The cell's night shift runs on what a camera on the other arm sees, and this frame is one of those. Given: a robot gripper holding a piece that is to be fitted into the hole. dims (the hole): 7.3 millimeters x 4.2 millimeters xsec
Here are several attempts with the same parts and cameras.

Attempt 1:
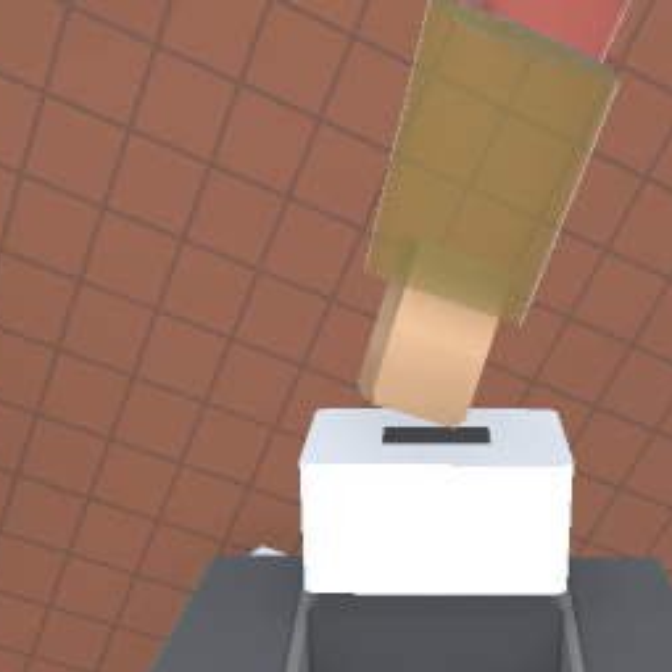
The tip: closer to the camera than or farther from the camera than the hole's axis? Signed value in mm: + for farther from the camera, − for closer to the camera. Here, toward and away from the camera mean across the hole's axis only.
0.0
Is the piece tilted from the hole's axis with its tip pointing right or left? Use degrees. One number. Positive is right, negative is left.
-18
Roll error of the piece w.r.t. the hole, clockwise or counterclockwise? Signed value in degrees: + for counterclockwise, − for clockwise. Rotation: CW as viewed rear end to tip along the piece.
18
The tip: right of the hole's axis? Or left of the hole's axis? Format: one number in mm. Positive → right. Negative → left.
-1.9
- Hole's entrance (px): (436, 435)
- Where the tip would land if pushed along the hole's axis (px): (407, 434)
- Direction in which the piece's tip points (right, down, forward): [-0.31, 0.91, 0.26]
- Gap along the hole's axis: 1.6 mm

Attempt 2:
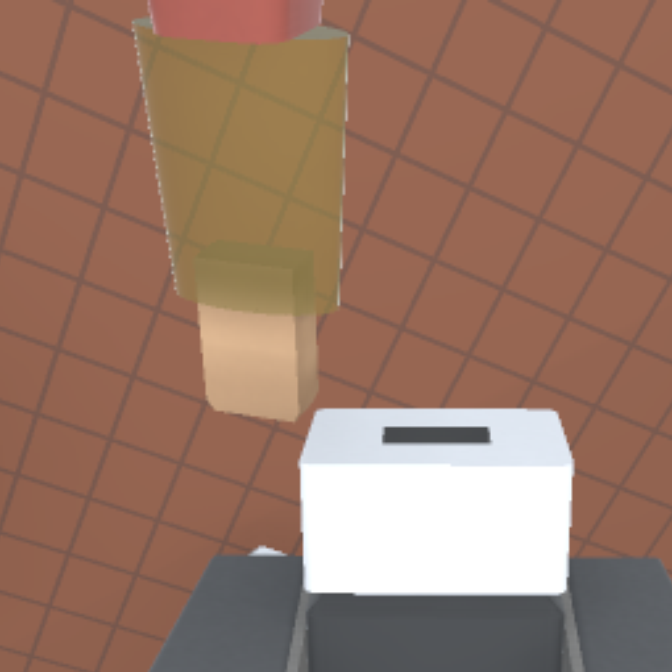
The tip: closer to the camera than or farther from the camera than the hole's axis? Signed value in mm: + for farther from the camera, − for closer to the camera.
3.7
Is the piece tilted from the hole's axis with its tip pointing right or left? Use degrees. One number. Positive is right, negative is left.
0
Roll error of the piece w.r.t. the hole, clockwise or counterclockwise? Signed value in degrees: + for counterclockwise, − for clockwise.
-17
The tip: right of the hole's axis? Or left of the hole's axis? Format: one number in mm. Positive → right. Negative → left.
-11.8
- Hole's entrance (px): (436, 435)
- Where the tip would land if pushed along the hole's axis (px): (264, 423)
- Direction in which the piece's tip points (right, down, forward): [-0.01, 0.81, 0.59]
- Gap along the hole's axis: 1.2 mm

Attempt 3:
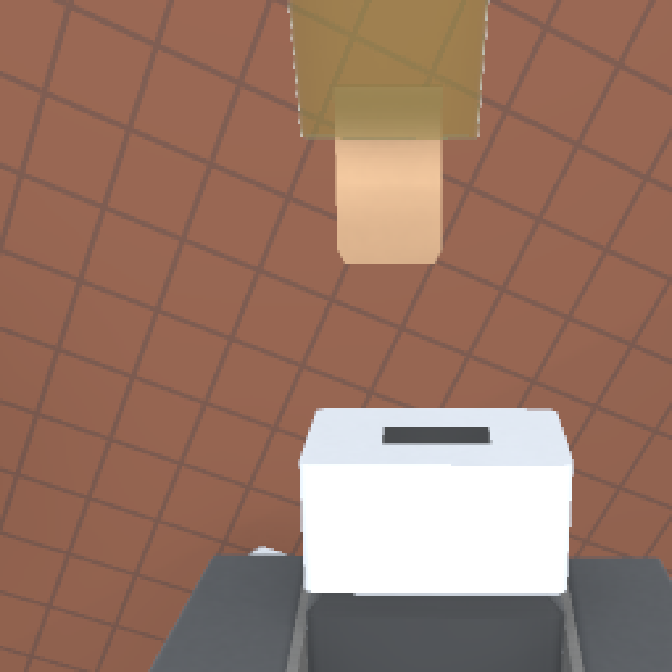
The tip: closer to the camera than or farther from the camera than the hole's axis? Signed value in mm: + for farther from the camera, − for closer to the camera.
4.5
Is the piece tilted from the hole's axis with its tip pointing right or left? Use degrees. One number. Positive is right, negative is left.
0
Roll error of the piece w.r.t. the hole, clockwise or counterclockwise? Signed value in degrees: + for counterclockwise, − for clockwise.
0
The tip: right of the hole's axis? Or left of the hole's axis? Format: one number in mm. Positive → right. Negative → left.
-3.1
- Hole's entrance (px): (436, 435)
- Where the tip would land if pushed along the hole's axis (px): (391, 418)
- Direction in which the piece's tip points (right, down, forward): [0.00, 0.90, 0.43]
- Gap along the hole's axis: 10.8 mm

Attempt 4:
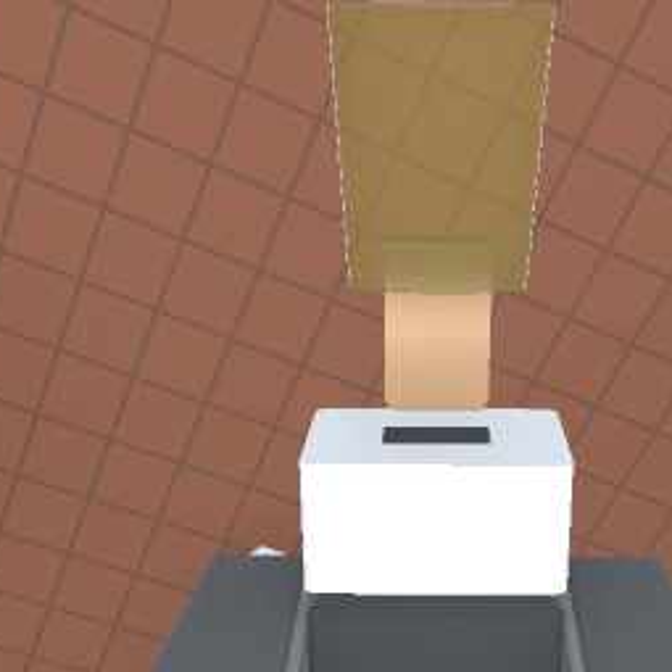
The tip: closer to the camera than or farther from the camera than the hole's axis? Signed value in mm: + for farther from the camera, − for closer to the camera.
0.2
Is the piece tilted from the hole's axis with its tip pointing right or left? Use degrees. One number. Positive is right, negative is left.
0
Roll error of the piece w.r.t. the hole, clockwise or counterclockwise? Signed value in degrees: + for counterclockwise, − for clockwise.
0
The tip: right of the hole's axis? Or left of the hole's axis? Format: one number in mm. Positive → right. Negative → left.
0.0
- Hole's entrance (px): (436, 435)
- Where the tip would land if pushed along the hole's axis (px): (436, 434)
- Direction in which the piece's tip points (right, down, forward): [-0.01, 0.90, 0.43]
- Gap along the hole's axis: 2.0 mm
